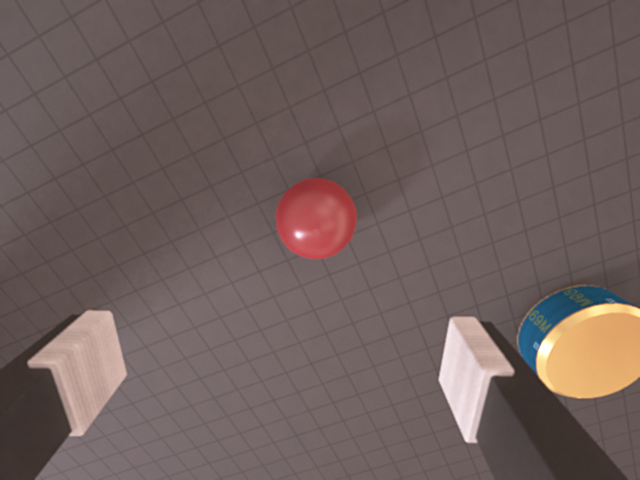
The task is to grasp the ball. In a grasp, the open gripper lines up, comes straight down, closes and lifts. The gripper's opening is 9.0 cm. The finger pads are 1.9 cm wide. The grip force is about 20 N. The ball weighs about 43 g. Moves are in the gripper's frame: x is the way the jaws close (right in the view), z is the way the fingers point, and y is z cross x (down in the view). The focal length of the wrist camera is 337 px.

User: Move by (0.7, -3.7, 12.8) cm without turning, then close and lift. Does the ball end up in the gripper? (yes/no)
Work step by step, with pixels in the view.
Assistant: Open fingertips: (240, 152) and (392, 155)
Their height above the table: 2.9 cm
Way in: clear.
Between the pads: nothing. They close 0.6 cm to the side of it.
Answer: no

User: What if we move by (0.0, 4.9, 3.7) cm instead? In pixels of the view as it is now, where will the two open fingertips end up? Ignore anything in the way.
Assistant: (190, 381) and (398, 385)

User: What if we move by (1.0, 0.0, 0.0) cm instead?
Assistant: (157, 344) and (480, 350)

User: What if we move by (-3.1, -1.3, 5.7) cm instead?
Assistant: (117, 229) and (330, 232)

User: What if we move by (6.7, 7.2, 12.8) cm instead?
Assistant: (335, 311) and (462, 313)
